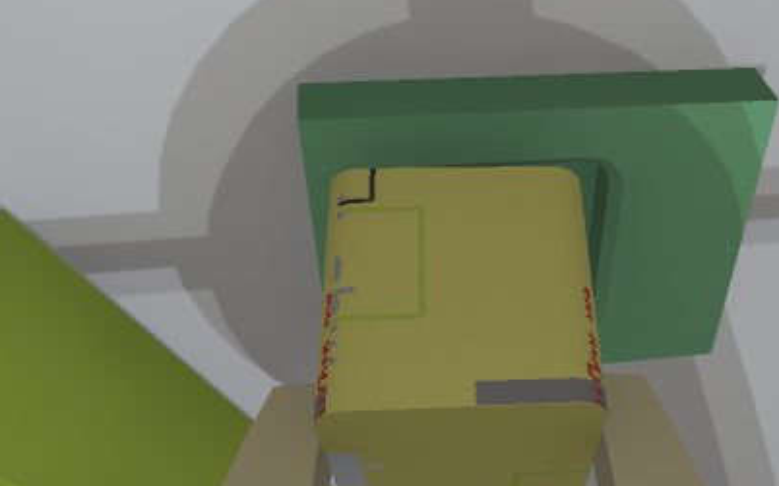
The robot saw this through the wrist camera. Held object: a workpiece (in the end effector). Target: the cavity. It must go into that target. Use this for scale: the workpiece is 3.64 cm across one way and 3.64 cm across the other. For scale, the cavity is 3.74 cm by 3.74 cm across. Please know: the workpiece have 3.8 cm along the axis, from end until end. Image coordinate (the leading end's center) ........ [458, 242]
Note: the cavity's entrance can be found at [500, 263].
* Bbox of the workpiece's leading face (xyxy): [326, 165, 583, 305]
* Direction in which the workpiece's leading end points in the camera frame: [-0.07, -0.86, 0.51]
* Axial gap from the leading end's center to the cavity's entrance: 7 mm
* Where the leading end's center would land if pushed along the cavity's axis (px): [453, 218]
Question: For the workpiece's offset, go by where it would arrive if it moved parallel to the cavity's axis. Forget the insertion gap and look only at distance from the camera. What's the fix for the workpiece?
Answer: Move it away from the camera.
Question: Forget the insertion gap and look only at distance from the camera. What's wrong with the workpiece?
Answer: Too close to the camera.
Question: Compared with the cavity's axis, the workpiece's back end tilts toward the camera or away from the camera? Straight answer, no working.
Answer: Away
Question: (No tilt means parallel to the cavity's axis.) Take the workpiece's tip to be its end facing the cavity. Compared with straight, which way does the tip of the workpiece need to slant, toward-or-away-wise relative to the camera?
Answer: Away from the camera
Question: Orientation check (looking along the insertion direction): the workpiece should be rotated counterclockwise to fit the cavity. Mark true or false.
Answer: False
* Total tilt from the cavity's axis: 17 degrees
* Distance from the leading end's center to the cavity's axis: 13 mm
